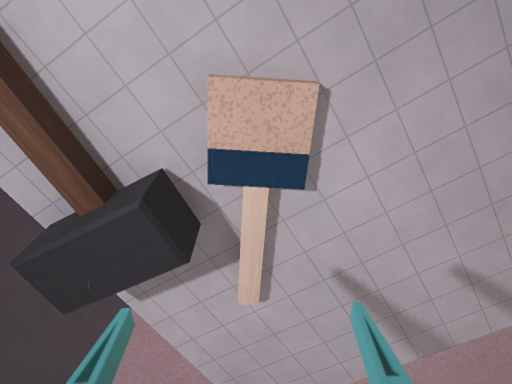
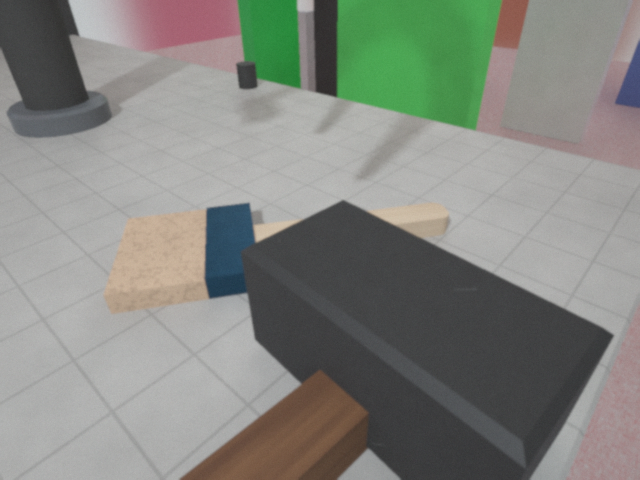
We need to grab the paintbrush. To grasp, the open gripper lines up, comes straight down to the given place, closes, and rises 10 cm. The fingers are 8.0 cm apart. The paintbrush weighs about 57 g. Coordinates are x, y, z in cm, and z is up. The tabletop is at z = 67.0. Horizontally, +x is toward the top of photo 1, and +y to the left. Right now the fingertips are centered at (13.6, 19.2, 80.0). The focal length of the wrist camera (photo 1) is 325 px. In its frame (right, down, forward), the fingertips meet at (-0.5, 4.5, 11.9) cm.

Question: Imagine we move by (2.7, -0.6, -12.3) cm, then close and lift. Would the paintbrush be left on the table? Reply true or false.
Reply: false

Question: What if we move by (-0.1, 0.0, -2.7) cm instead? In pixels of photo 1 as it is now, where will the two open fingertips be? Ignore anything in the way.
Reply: (153, 269) and (335, 264)

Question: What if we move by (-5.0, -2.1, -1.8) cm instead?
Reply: (206, 362) and (371, 358)

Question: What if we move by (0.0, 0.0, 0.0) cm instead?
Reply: (134, 316) and (352, 310)

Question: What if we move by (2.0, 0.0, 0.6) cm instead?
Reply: (115, 286) and (364, 279)

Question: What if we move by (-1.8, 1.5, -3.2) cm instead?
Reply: (131, 290) and (296, 286)

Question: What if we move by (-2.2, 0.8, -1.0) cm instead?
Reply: (131, 335) and (319, 331)

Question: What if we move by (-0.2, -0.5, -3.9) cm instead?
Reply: (171, 255) and (339, 250)
